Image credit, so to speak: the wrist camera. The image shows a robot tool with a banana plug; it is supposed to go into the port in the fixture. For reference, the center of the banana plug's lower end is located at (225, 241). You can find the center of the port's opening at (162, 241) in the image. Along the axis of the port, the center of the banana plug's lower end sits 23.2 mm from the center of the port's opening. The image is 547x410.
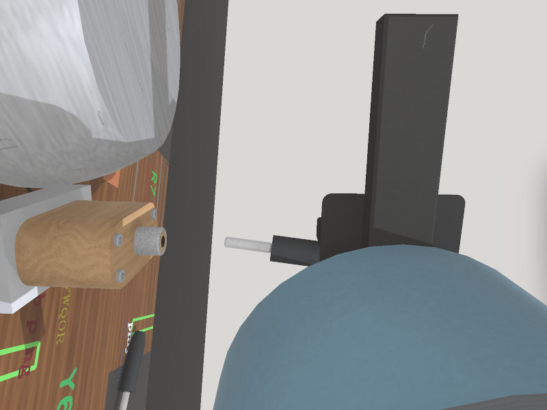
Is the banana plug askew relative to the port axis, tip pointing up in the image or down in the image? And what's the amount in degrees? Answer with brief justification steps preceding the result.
Tip at (225, 241)
30 mm back along its center line: (303, 252)
If it were straight, that would be at (303, 244)
The difference has a component of 7.9 px down in the image
At about 2.64 px/mm, that's 7.9 / 2.64 = 3.0 mm
Its tail end leans asin(3.0 / 30) = 6° that way, so its tip points up in the image
Answer: 6° up

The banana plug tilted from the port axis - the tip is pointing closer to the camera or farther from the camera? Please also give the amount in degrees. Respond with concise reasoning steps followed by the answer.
If it were straight, the banana plug would be seen about 82° from end-on
It's seen about 81° from end-on
Its tail end leans 82 - 81 = 1° closer to the camera, so its tip points farther from the camera
Answer: 1° farther

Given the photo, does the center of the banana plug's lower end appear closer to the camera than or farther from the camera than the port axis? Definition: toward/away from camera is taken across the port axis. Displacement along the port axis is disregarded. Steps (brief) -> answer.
Tip at (225, 241), port at (162, 241)
Gap along the axis ≈ 23.2 mm
Pushed straight in, it lands at (164, 239)
Its miss has a component of 1.7 px farther from the camera
Scale that way ≈ 0.79 px/mm
Offset = 1.7 / 0.79 = 2.2 mm
Answer: Farther

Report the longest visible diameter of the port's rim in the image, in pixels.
12

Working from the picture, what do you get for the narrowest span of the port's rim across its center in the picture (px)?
4

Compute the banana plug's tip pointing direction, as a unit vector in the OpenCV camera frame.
[-0.99, -0.13, 0.04]

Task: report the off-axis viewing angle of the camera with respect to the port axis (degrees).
73

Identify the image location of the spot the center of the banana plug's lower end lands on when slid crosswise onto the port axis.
(224, 243)
